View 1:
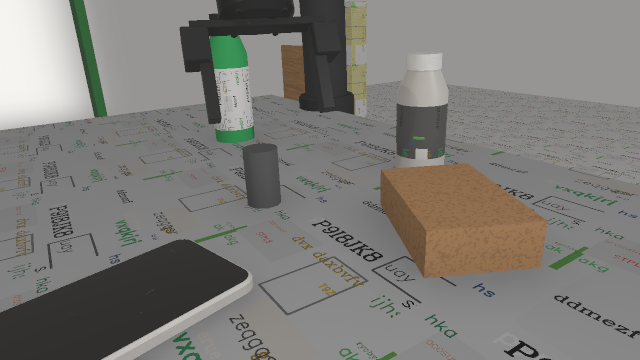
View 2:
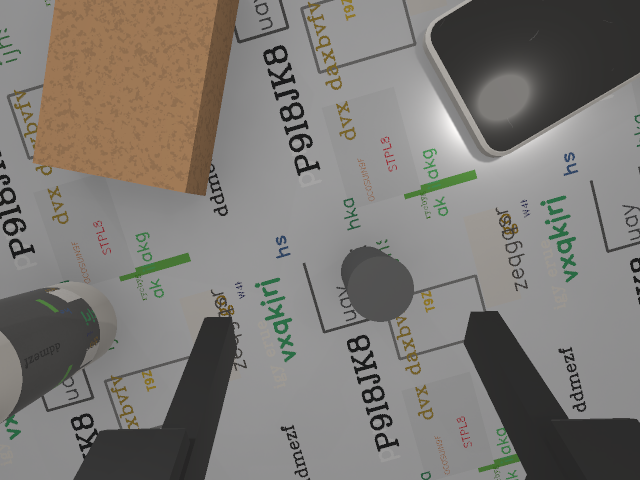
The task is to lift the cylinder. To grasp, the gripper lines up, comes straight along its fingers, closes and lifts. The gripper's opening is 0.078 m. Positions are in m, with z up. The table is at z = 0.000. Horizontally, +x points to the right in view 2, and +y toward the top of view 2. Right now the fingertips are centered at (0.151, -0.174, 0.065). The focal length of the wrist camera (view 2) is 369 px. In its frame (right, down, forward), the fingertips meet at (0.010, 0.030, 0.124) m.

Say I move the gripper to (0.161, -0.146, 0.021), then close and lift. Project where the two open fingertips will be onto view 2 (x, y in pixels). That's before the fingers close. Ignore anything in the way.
(278, 238) and (451, 235)

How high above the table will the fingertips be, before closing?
0.021 m

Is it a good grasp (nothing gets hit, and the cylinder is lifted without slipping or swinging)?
Yes.

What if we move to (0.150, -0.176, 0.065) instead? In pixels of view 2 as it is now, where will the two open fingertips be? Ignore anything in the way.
(231, 336) and (463, 331)

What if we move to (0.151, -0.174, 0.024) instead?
(255, 302) and (429, 298)

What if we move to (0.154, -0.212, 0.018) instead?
(264, 378) and (429, 375)

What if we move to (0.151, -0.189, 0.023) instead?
(256, 333) and (428, 329)

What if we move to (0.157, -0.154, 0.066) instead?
(248, 270) and (484, 265)

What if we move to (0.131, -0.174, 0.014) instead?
(216, 297) and (379, 293)
